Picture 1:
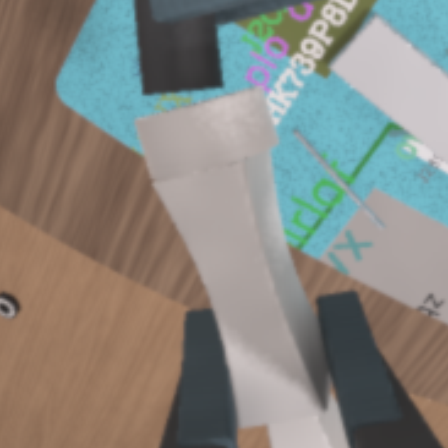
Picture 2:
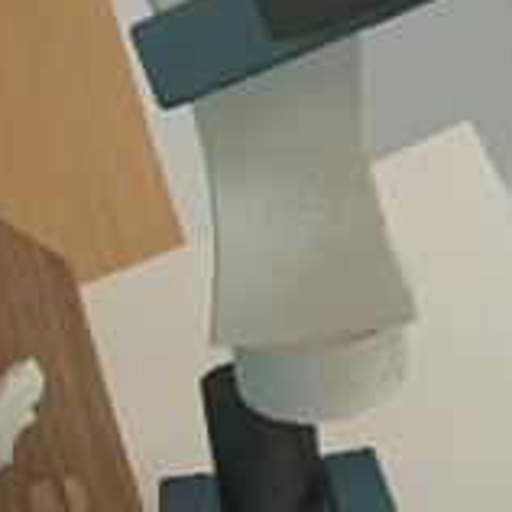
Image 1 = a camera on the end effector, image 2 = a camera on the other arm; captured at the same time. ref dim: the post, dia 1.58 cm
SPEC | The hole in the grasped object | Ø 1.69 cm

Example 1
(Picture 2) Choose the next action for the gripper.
Swing the grasped object's tail end 2.3° to the right and 9.4° away from the viewer, pivoting on its leading end. Shift the grasped object 10 mm to the left and 7 mm away from the viewer. Then guide it straight on.
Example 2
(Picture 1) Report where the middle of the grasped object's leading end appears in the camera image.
[198, 102]
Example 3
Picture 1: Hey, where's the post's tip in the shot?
[183, 91]
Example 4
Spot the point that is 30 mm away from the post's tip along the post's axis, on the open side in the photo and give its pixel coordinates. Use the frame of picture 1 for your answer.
[202, 242]
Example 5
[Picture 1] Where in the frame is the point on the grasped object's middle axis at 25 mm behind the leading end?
[239, 235]
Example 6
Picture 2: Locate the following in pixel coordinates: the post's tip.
[254, 377]
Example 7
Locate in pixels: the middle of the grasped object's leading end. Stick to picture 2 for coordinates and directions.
[324, 373]
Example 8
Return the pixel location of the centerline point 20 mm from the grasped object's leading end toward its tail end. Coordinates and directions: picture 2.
[303, 244]
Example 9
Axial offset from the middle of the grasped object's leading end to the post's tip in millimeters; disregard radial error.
2 mm
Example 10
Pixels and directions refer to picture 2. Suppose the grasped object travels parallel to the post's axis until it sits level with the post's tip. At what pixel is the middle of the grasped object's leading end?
[326, 387]
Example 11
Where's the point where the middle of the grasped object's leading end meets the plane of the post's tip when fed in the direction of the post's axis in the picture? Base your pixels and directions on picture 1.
[196, 90]
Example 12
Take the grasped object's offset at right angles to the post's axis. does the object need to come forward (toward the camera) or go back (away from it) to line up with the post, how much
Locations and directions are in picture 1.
back, 11 mm
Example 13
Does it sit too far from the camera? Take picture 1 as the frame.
No.
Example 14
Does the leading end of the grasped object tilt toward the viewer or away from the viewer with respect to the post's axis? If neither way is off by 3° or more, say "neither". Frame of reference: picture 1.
neither
